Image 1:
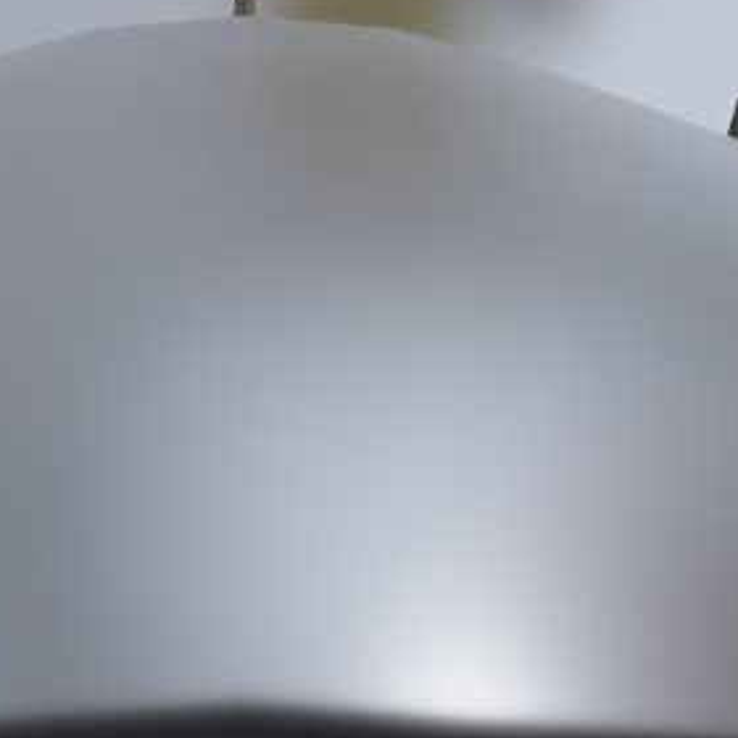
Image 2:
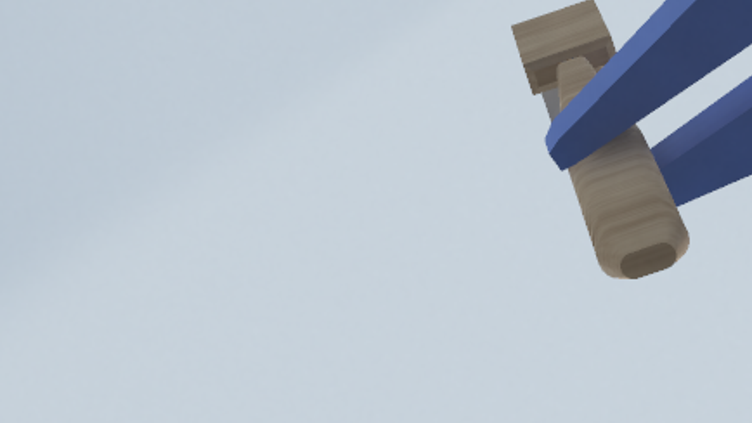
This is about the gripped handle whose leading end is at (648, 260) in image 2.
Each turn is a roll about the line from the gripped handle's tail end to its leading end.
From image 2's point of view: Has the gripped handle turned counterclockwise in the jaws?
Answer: no

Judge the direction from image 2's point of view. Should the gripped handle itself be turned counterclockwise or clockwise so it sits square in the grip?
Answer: counterclockwise

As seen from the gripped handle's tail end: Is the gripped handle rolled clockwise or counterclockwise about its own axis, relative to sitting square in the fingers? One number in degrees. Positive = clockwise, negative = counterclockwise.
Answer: -17
